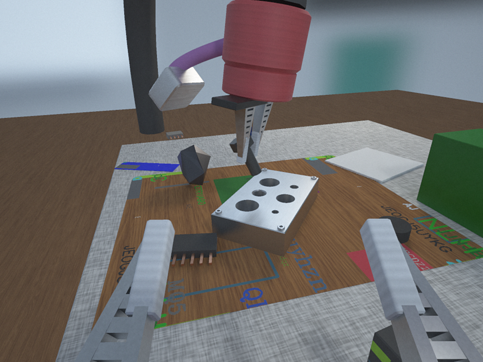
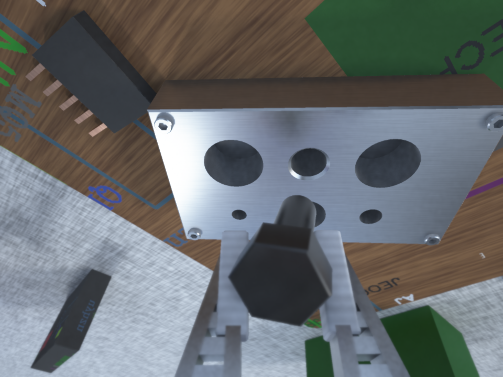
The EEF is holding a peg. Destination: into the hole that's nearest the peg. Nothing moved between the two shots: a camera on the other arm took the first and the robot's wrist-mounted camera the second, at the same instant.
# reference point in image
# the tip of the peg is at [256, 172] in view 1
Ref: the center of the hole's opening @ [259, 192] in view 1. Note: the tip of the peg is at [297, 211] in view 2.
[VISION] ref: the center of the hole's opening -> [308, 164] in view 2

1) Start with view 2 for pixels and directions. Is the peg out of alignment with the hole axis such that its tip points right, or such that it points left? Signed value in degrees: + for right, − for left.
7

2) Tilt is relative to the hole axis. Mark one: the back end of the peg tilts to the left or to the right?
left

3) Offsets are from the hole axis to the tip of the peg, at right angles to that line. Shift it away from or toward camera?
Away

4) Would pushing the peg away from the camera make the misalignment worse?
No

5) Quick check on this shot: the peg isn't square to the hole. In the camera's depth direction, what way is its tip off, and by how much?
Away from the camera, 24°

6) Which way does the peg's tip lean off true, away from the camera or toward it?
Away

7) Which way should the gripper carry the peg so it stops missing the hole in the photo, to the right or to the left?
It should carry it to the right.

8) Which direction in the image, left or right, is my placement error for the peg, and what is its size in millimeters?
Left, 5.5 mm

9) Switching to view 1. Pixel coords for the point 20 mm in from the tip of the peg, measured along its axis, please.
[248, 156]

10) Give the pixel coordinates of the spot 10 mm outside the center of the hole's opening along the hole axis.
[259, 184]

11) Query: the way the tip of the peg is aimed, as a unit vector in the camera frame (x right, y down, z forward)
[0.44, 0.83, 0.35]

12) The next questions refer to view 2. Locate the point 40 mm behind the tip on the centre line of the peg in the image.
[278, 282]

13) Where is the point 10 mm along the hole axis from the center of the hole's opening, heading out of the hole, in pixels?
[310, 181]

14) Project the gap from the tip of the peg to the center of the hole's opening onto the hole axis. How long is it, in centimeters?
2.65 cm

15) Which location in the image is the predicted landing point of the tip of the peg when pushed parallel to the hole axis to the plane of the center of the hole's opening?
[294, 163]

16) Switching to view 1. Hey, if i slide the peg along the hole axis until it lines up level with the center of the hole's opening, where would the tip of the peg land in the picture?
[256, 194]

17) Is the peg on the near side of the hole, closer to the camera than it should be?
Yes

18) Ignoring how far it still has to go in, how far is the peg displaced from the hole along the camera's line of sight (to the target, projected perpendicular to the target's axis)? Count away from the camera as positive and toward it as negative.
-4.9 mm
